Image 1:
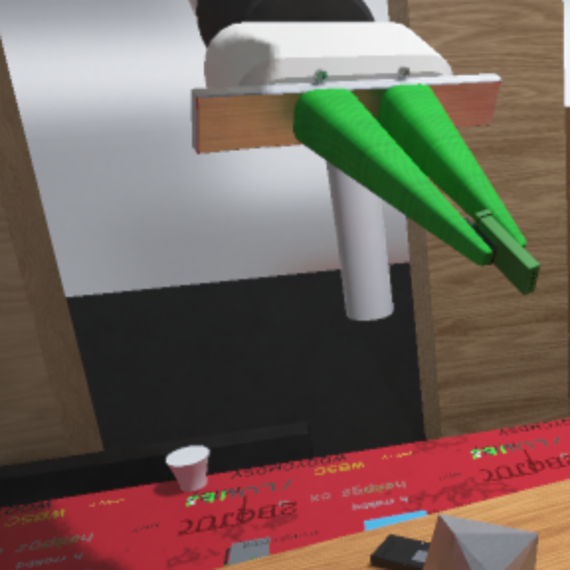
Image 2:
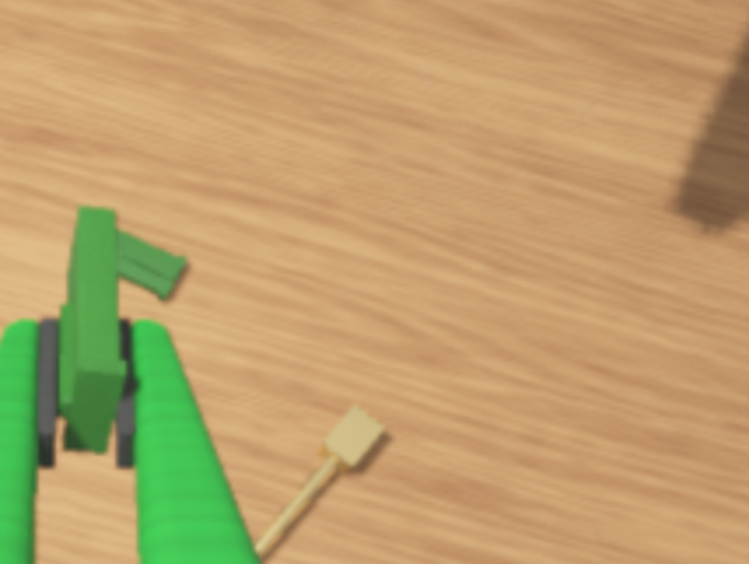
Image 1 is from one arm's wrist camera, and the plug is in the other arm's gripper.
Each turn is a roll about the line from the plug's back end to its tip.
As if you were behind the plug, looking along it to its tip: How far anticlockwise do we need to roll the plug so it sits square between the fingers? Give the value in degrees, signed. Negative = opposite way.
+8
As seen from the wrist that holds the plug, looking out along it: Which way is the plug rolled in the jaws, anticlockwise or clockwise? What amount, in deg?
8 degrees clockwise
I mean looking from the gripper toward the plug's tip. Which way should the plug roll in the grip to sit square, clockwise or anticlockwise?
anticlockwise
